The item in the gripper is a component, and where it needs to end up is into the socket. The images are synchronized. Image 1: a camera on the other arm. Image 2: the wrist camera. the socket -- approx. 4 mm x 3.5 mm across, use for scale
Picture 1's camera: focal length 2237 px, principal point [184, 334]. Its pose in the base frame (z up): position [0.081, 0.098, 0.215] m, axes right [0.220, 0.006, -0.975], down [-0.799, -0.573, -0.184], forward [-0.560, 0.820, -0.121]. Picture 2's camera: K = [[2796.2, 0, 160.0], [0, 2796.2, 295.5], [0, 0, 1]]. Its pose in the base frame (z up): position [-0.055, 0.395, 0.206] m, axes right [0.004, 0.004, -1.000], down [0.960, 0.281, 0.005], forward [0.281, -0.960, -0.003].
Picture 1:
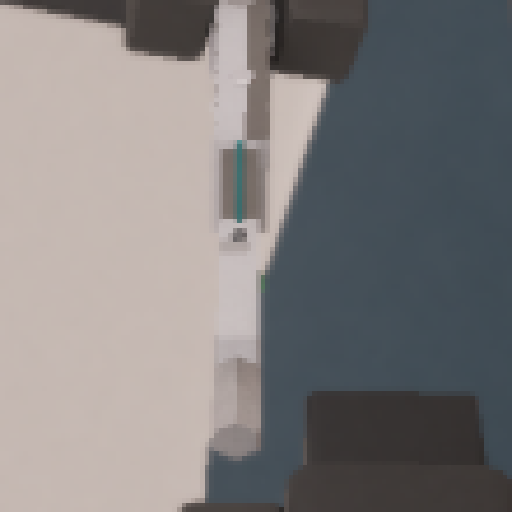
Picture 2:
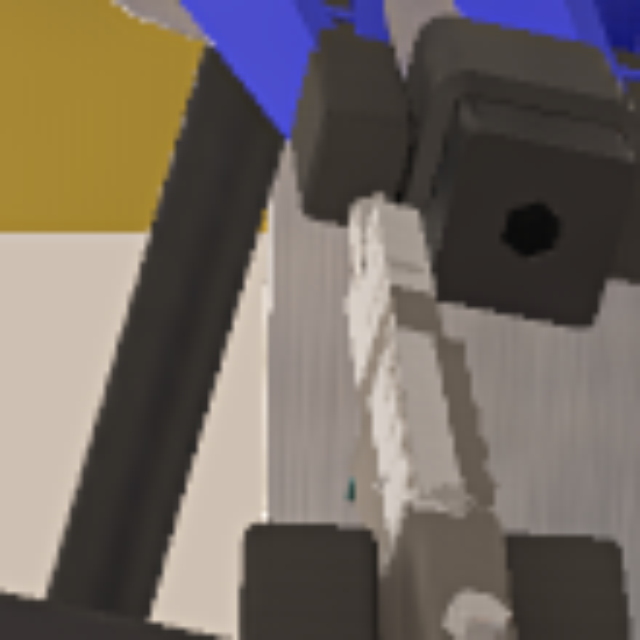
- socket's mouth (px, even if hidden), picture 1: [387, 458]
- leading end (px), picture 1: [235, 441]
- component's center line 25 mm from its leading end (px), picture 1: [240, 203]
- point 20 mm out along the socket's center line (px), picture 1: [373, 276]
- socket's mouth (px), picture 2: [532, 231]
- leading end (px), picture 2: [375, 217]
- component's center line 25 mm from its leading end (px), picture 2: [404, 389]
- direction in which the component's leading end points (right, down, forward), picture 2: [0.01, -0.42, 0.91]
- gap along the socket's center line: 0.3 mm
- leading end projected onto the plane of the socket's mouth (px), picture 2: [375, 216]
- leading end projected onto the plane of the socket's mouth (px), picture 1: [235, 443]
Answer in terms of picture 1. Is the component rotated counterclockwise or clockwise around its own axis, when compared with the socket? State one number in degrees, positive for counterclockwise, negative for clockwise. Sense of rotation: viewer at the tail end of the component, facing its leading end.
-1
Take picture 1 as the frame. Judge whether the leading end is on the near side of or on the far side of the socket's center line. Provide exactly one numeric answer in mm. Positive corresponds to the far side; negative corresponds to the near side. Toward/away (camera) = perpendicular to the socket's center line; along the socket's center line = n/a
-1.8
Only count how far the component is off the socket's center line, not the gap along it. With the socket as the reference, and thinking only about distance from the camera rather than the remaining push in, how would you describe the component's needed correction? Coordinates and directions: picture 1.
Further from the camera
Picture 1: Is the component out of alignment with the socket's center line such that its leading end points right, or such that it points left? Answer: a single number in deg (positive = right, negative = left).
-1
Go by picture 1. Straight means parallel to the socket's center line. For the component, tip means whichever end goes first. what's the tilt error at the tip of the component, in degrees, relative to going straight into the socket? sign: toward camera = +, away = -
-4°
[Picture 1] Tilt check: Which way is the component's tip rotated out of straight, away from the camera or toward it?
The tip is rotated 4° away from the camera.
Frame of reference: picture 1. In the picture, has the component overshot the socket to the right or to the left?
It has overshot to the left.
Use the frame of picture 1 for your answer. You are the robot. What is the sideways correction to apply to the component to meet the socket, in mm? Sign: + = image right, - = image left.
+10.2 mm
